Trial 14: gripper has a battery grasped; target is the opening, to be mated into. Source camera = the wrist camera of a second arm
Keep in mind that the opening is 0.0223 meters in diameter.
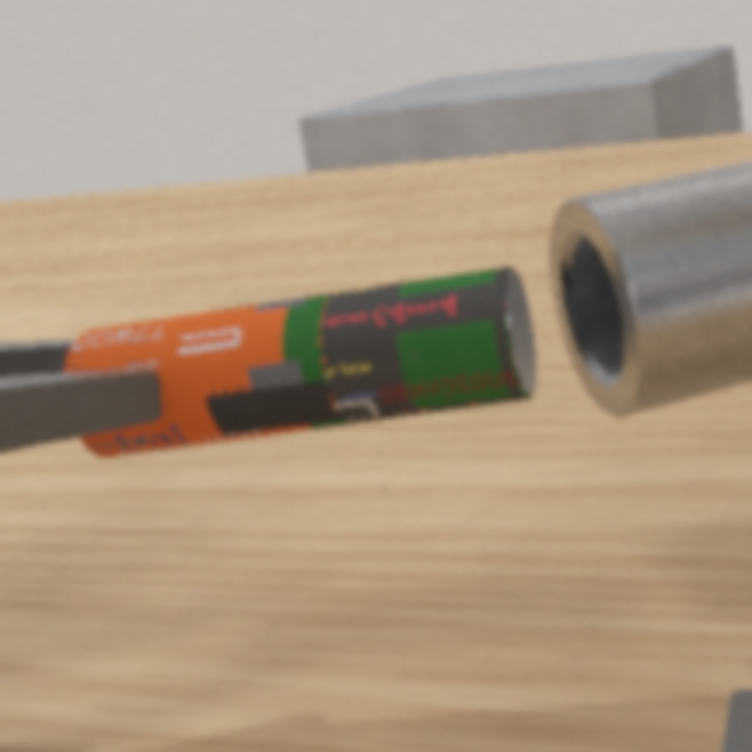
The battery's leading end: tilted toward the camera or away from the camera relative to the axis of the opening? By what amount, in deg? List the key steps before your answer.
If it were straight, the battery would be seen about 73° from end-on
It's seen about 101° from end-on
Its rear end leans 101 - 73 = 28° away from the camera, so its leading end points toward the camera
Final answer: toward, 28 degrees
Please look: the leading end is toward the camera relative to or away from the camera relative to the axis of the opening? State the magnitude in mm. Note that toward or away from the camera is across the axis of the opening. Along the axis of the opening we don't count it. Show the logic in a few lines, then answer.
Leading end at (522, 332), opening at (591, 309)
Gap along the axis ≈ 11.5 mm
Pushed straight in, it lands at (590, 316)
Its miss has a component of 2.0 px away from the camera
Scale that way ≈ 2.19 px/mm
Offset = 2.0 / 2.19 = 0.9 mm
Final answer: away, 0.9 mm
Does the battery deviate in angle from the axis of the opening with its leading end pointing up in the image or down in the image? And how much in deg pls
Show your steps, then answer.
Leading end at (522, 332)
50 mm back along its center line: (216, 376)
If it were straight, that would be at (191, 412)
The difference has a component of 30.2 px up in the image
At about 6.68 px/mm, that's 30.2 / 6.68 = 4.5 mm
Its rear end leans asin(4.5 / 50) = 5° that way, so its leading end points down in the image
Final answer: down, 5 degrees
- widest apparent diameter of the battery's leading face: 135 px
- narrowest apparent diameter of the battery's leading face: 27 px
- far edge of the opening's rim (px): (568, 314)
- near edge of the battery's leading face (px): (508, 332)
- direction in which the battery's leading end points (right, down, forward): [0.98, -0.14, -0.12]
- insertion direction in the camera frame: [0.91, -0.21, 0.37]
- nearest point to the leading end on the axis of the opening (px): (522, 325)
